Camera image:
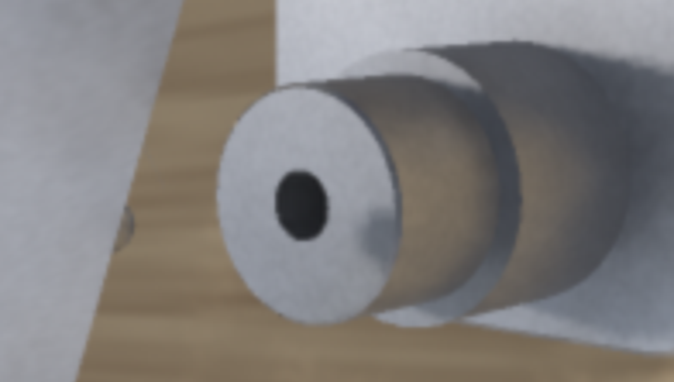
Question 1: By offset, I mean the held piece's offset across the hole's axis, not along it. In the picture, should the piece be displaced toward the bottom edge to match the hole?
Yes
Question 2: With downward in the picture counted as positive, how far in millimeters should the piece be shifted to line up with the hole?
+0.9 mm
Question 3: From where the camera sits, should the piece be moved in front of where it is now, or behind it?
in front
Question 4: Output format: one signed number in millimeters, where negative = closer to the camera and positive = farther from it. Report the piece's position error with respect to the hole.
4.0
